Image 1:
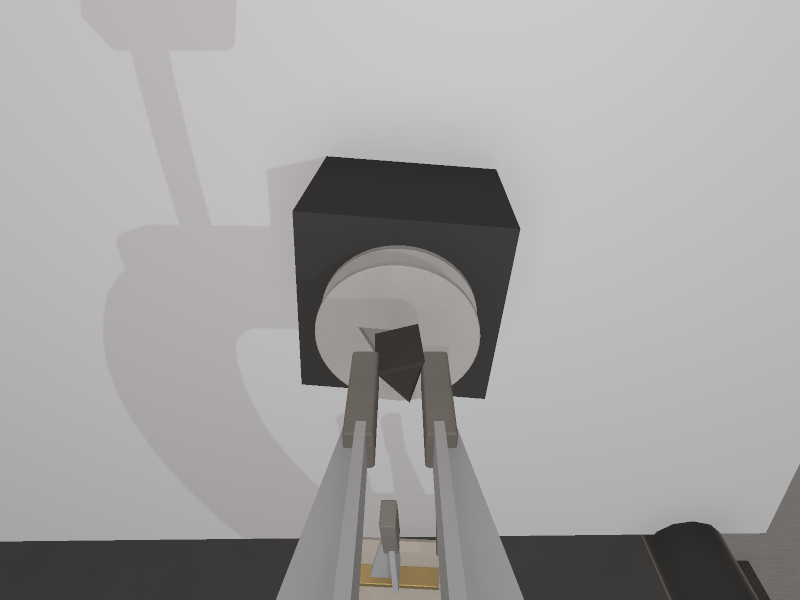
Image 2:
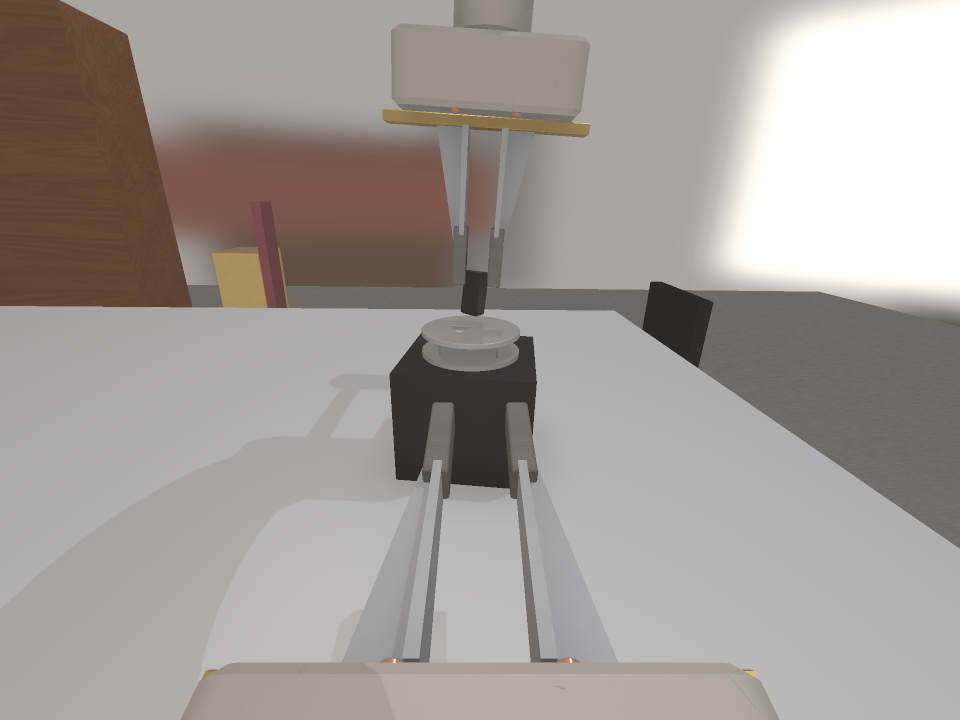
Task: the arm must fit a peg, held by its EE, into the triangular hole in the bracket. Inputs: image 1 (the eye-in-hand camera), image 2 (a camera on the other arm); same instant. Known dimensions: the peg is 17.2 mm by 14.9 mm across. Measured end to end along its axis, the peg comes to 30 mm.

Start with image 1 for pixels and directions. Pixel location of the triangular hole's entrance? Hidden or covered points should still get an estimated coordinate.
[379, 339]
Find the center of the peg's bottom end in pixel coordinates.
[399, 338]
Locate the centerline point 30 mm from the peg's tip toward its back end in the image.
[403, 380]
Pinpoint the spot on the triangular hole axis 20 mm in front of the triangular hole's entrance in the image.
[375, 370]
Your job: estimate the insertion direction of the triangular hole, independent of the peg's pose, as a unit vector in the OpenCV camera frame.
[0.05, -0.52, 0.85]
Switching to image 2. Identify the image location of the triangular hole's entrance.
[460, 328]
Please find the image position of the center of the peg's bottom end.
[473, 314]
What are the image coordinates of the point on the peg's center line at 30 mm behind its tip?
[478, 271]
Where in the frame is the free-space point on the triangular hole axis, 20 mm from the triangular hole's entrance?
[460, 299]
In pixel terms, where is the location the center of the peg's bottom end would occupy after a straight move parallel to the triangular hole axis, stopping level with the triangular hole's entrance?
[473, 325]
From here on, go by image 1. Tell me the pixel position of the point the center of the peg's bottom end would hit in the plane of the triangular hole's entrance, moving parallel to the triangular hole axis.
[400, 327]
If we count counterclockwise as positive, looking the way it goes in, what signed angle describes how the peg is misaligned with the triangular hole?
17°
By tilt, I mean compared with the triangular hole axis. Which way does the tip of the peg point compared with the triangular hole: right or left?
Left
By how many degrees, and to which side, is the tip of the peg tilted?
4° to the left
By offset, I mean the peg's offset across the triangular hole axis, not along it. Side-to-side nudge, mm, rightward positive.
-8 mm
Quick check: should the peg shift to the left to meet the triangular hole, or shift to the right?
It should shift to the left.
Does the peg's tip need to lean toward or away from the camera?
It needs to lean toward the camera.
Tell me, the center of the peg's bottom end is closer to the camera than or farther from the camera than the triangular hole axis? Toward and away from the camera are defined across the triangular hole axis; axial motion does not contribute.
closer
